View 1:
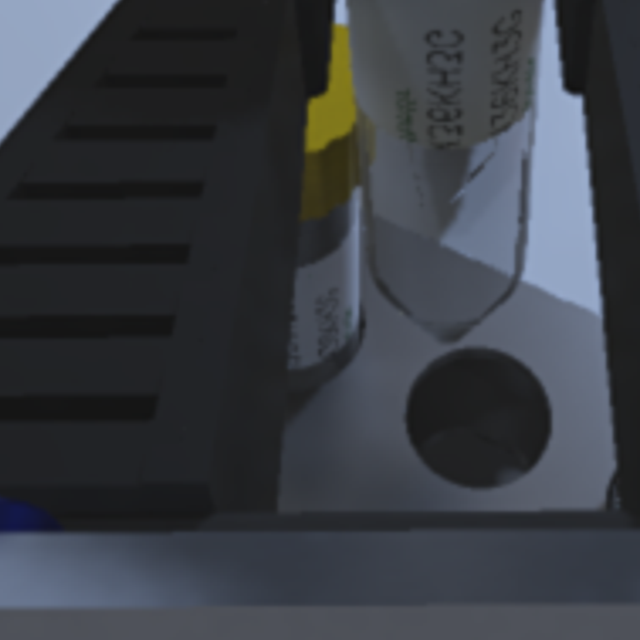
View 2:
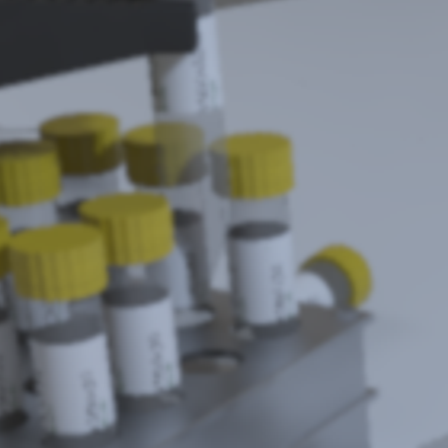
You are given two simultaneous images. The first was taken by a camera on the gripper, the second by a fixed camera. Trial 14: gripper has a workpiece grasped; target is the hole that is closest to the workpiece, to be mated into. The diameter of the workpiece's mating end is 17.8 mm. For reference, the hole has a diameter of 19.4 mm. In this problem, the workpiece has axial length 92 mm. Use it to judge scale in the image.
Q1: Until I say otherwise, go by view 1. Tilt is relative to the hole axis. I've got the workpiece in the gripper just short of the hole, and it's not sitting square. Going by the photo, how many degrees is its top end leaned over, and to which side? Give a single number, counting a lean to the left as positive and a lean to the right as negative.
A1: 2.5°

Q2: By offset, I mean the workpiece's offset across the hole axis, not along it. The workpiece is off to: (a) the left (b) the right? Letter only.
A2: a
